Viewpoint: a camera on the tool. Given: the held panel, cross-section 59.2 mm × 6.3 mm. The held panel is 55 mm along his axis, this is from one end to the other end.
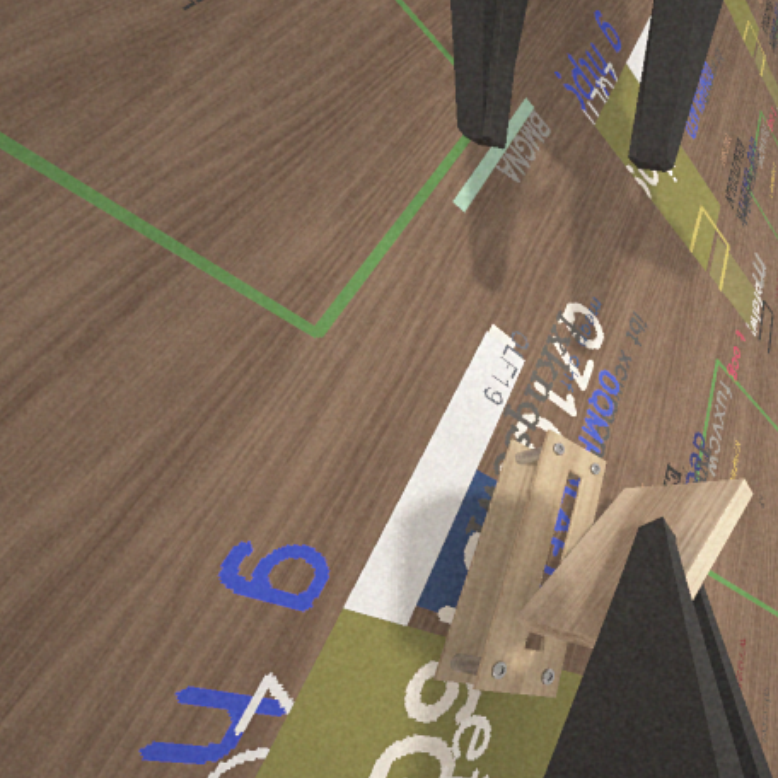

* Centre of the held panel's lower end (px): (581, 551)
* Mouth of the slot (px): (557, 554)
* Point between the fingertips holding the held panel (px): (670, 549)
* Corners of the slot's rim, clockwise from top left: (570, 470), (583, 477), (542, 651), (525, 648)
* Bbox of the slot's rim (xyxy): [525, 470, 583, 651]
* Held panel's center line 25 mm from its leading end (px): (630, 554)
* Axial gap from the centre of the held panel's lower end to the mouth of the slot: 0.0059 m
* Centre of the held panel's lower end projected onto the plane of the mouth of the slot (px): (569, 552)
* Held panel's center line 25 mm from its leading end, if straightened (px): (635, 549)
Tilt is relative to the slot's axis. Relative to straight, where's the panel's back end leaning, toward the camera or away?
It's leaning toward the camera.
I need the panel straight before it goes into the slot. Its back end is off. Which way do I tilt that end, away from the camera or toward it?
Away from the camera.
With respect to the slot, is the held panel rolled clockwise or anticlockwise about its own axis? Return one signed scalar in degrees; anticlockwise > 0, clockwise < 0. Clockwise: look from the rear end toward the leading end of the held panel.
-29
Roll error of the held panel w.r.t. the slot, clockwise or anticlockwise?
Clockwise
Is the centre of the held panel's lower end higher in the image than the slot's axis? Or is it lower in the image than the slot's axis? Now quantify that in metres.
0.0004 m higher
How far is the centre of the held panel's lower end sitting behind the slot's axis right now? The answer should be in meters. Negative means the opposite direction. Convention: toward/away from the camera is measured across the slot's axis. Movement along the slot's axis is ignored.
0.0054
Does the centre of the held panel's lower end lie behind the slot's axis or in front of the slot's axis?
Behind
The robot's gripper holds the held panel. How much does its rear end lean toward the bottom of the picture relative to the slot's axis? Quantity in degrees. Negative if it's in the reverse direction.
3
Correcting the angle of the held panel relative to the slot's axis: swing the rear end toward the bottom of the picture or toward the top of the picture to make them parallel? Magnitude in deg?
3 deg up
